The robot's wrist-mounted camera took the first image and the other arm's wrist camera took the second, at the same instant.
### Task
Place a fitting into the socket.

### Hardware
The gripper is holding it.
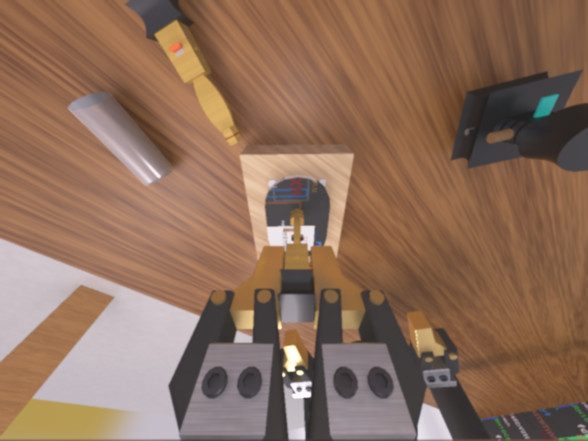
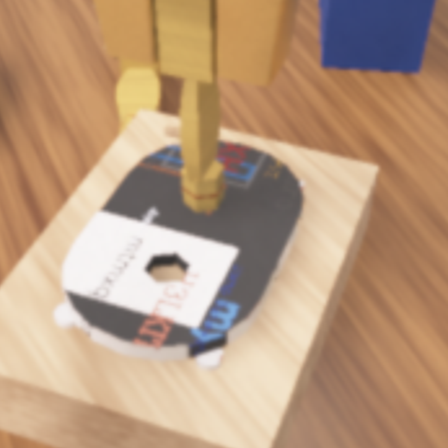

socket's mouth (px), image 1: [297, 237]
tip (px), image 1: [297, 213]
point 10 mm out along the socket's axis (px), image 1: [297, 248]
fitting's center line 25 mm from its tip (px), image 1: [297, 241]
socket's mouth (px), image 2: [166, 267]
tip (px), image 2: [204, 200]
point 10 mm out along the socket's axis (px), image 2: [165, 229]
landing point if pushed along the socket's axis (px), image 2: [204, 204]
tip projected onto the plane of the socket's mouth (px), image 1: [297, 212]

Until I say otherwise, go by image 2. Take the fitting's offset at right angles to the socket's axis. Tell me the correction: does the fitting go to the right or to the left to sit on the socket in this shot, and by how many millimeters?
To the left, 7.9 millimeters

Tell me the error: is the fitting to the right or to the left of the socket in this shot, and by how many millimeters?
To the right, 7.9 millimeters

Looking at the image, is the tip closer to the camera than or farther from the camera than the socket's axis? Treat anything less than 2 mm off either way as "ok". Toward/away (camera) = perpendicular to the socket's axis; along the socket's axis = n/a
farther

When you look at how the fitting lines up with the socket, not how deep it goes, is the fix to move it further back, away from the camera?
No
